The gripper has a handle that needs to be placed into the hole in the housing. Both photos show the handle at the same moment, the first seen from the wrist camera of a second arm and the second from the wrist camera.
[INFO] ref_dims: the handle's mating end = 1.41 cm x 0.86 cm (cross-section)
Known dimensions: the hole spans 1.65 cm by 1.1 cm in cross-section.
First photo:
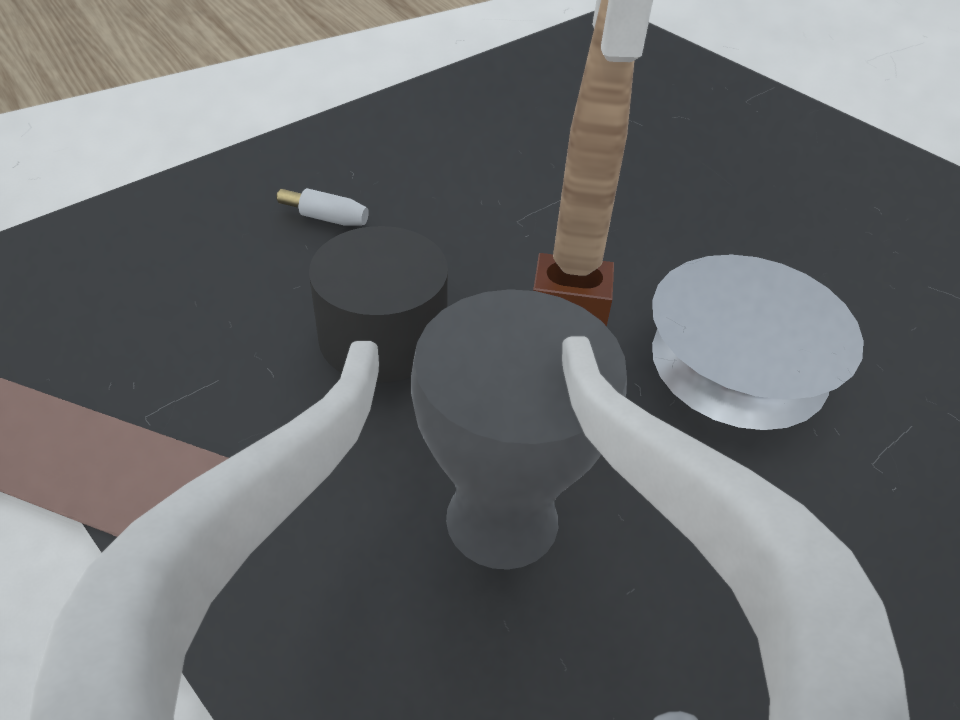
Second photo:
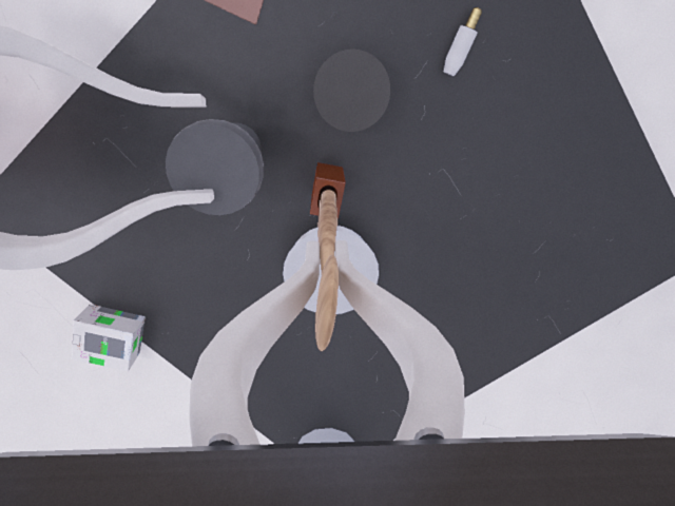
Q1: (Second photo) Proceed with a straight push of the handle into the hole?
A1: Yes. It's lined up and straight, so slide it straight in.
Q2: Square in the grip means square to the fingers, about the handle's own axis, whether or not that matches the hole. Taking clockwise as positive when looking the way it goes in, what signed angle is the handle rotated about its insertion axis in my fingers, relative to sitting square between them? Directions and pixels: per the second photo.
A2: 12°
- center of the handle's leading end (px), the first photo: [575, 269]
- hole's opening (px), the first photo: [574, 274]
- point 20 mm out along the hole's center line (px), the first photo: [584, 218]
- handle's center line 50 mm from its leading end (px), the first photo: [602, 112]
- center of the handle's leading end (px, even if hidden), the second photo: [327, 200]
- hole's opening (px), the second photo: [327, 198]
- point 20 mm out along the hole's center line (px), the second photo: [327, 210]
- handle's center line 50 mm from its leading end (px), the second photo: [327, 232]
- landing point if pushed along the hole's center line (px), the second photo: [327, 198]
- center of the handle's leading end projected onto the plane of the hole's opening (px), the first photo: [575, 274]
